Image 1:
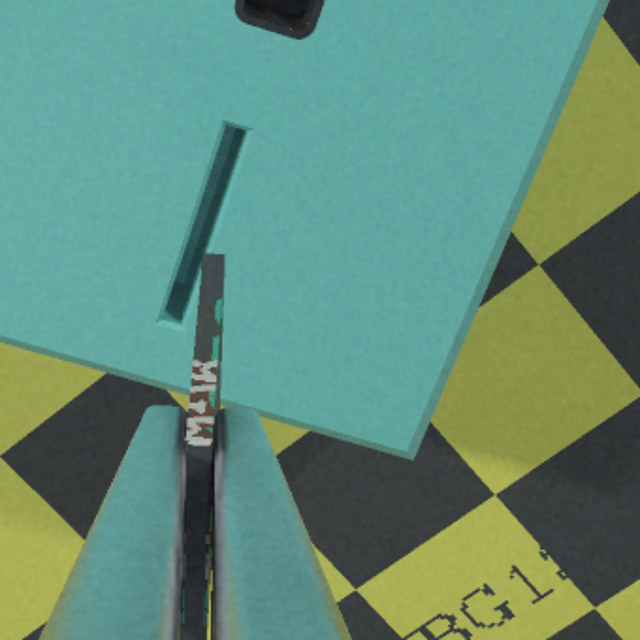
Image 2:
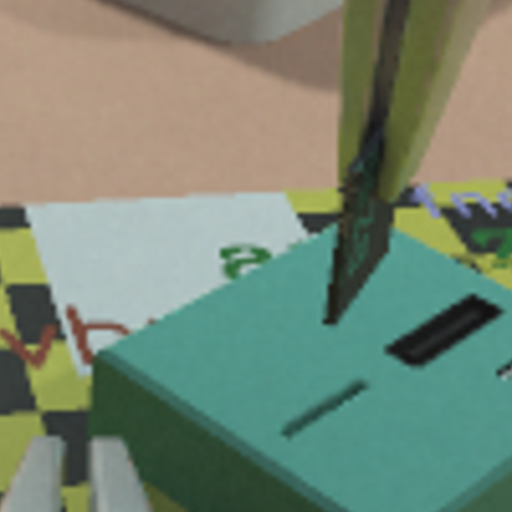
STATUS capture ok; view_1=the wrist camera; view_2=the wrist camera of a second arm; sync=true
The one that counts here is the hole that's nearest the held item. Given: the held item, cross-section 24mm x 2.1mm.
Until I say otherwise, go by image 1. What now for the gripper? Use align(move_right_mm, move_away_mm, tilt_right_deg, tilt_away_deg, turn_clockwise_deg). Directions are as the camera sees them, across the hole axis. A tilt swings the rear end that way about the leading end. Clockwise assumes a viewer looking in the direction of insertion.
align(-1.0, -2.2, 2, -6, 16)
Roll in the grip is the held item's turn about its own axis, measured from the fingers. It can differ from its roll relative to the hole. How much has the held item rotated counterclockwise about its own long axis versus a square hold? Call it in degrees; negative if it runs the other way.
0.1
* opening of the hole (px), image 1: (203, 229)
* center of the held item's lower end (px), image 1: (210, 361)
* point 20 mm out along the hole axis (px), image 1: (201, 301)
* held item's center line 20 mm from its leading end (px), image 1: (201, 479)
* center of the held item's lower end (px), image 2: (356, 287)
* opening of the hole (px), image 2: (324, 407)
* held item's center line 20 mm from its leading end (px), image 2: (371, 194)
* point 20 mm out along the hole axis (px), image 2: (344, 323)
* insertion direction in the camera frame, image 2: [-0.05, 0.73, 0.68]
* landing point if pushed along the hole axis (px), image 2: (325, 415)
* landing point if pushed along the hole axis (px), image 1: (212, 247)
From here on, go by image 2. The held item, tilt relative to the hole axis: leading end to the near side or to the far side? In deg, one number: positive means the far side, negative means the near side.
5.4
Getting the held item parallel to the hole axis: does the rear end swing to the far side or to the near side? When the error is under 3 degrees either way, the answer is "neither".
far side
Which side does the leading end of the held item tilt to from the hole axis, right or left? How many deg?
3.3 degrees right
